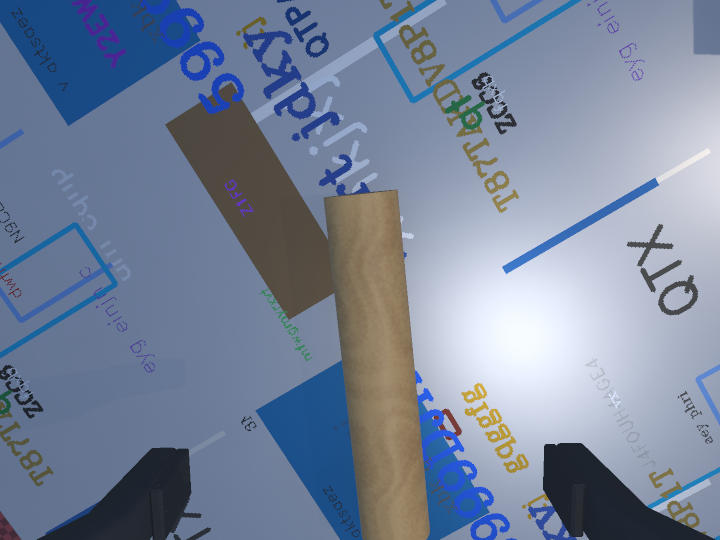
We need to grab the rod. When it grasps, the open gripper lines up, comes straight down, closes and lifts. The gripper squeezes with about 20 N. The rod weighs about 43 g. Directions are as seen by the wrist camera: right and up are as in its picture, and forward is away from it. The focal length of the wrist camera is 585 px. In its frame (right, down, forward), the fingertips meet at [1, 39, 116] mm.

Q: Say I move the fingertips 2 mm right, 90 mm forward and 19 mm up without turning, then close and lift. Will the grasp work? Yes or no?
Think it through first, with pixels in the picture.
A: Open fingertips: [270, 329] and [469, 326]
Their height above the table: 22 mm
Way in: clear.
The fingers overlap it by 5 mm from their tips.
They meet a corner or a slope.
That's too steep for friction to hold.
Answer: No

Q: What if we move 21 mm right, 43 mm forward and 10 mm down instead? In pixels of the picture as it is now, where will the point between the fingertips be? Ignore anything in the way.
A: [442, 451]
